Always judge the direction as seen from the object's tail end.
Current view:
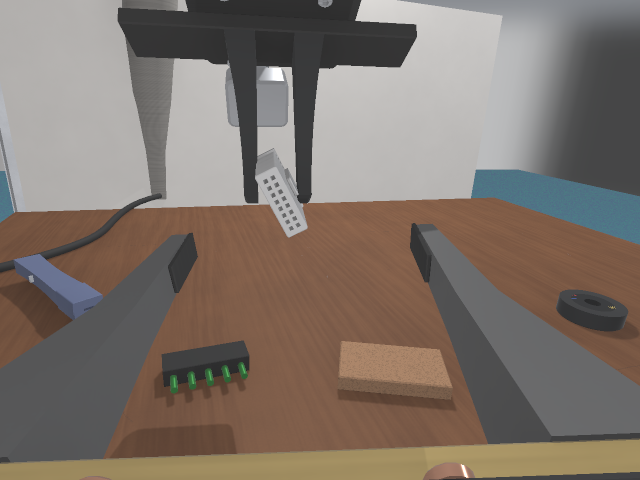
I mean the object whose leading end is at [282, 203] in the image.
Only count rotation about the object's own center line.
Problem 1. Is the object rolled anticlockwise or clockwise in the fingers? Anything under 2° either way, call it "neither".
Clockwise

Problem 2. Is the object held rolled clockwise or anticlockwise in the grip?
Clockwise
